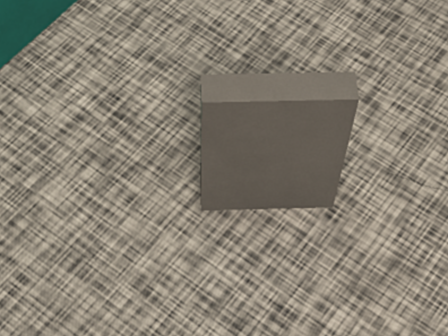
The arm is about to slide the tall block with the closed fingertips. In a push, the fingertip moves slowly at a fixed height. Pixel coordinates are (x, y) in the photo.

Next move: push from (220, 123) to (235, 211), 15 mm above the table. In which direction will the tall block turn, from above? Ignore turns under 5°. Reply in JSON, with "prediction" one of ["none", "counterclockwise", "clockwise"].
{"prediction": "counterclockwise"}
